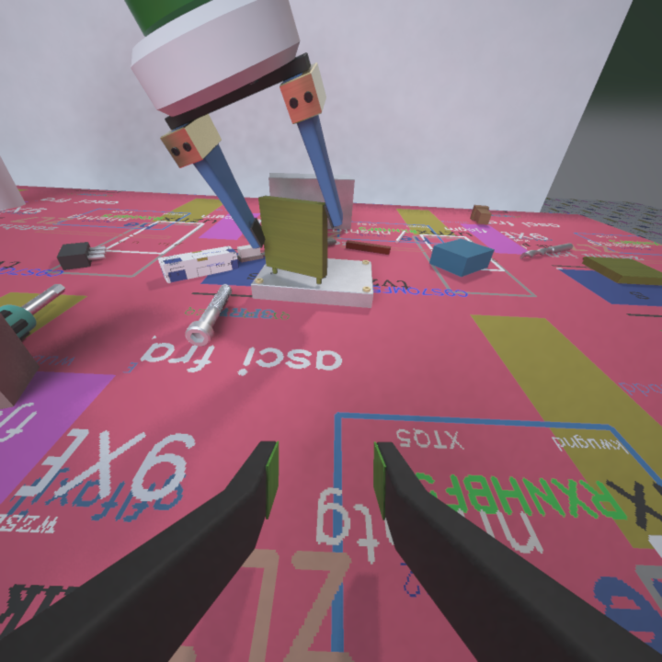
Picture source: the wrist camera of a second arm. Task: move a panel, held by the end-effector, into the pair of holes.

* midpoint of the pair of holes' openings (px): [297, 274]
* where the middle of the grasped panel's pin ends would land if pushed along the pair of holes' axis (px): [296, 279]
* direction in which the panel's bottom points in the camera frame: [-0.02, 0.83, 0.56]
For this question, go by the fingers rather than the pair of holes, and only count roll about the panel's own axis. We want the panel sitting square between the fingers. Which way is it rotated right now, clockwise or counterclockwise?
Right now it's rotated clockwise, by 19.8°.
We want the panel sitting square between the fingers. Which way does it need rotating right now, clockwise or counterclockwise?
It needs rotating counterclockwise, by 19.8°.
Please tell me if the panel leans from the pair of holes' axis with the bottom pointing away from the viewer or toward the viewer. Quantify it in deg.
toward, 1.2 deg
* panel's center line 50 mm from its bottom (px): [292, 216]
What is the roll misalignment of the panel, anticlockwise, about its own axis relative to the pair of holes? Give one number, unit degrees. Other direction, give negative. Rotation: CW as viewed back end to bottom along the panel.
-22.5
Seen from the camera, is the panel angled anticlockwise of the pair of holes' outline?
No
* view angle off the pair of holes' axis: 65.5 deg
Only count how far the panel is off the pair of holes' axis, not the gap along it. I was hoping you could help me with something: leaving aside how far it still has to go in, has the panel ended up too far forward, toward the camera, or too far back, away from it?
forward
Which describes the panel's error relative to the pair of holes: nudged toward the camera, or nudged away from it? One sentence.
It's nudged toward the camera.
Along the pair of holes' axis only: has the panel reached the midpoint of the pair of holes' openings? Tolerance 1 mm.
yes
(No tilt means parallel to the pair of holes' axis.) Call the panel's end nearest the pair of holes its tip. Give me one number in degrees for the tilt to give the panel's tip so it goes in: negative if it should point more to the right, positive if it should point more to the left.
+1.5°
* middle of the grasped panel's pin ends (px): [296, 278]
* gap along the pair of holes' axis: 0.9 mm
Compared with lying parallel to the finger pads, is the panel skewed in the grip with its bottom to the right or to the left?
left
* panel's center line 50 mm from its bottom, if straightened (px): [294, 216]
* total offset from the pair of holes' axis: 9.1 mm
